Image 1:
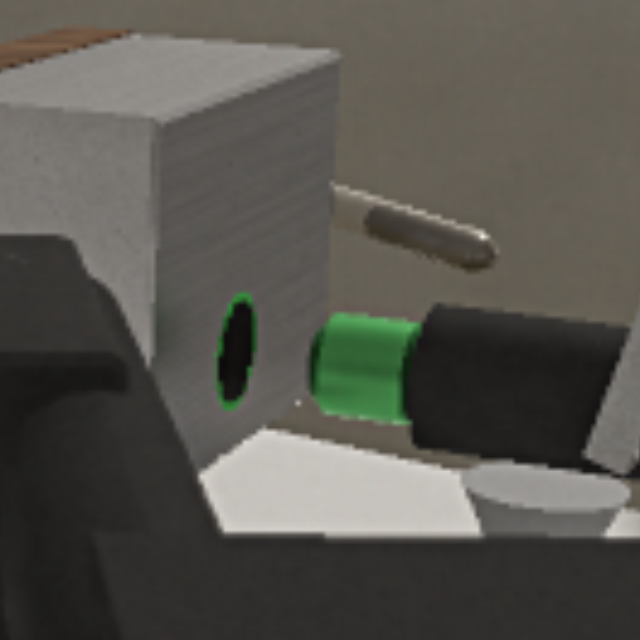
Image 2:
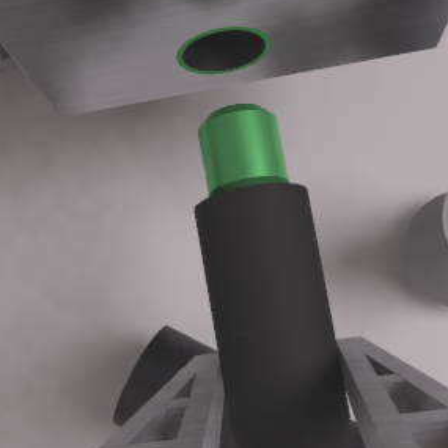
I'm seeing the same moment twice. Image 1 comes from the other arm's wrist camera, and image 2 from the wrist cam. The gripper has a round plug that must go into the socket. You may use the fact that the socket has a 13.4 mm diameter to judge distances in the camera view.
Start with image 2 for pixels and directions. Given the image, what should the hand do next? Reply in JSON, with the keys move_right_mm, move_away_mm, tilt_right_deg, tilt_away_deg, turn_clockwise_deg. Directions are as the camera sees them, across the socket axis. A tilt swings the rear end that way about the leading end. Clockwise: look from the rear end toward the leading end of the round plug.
{"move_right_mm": 0.0, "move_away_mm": 0.1, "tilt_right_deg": 0, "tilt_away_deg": 0, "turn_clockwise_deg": 0}
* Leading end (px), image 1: x=318, y=361
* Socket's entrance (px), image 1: x=236, y=351
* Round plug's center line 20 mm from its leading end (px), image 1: x=478, y=382
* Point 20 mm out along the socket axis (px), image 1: x=391, y=372
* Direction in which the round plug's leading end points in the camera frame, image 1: [-0.88, -0.12, 0.46]
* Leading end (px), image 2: x=235, y=115
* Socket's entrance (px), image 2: x=224, y=51
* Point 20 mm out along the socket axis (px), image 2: x=246, y=172
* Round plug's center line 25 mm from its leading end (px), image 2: x=263, y=271
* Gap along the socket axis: 10.7 mm
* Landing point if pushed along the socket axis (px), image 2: x=223, y=51
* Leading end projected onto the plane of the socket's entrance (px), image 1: x=236, y=350
